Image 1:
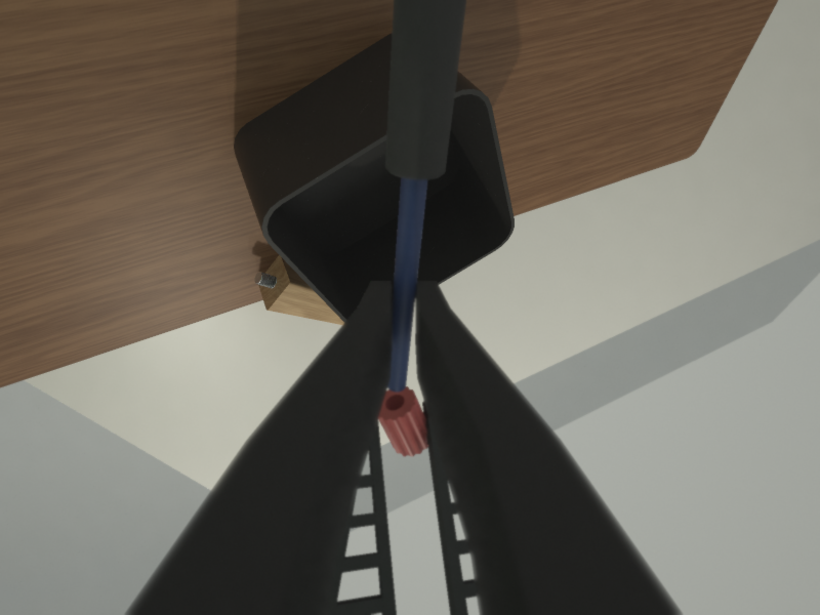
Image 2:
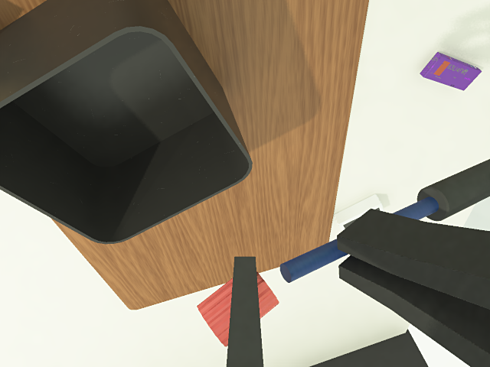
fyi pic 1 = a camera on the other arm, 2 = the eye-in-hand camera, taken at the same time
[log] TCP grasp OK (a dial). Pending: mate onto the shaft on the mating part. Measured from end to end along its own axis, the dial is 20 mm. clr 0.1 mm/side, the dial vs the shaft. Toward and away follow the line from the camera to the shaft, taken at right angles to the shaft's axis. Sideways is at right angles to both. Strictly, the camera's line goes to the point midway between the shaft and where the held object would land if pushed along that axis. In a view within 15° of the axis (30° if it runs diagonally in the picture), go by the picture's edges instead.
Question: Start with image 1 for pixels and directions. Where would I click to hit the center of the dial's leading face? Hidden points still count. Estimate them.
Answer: (394, 402)
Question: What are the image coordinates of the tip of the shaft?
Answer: (396, 384)
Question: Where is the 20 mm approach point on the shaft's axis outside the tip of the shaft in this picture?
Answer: (392, 428)
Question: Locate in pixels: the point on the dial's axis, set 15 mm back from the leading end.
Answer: (408, 430)
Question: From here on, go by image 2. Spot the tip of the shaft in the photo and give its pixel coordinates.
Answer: (285, 273)
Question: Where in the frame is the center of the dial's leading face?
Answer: (264, 283)
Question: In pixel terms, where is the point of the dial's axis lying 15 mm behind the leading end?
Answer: (223, 315)
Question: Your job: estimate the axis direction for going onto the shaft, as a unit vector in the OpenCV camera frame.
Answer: [0.86, -0.29, 0.42]
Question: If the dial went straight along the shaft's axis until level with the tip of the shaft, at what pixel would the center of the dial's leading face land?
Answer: (285, 273)
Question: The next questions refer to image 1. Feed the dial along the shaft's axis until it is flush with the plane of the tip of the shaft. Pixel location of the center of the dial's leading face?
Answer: (396, 384)
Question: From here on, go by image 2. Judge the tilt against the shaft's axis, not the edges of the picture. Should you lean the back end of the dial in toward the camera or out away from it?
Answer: toward
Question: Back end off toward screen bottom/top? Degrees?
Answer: Toward screen bottom, 13.2°
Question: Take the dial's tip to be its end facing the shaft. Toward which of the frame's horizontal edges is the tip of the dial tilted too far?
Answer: Toward the top edge
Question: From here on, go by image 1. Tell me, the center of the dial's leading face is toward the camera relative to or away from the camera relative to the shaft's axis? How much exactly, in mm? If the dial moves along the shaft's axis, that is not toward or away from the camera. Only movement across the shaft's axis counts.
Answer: 0.0 mm
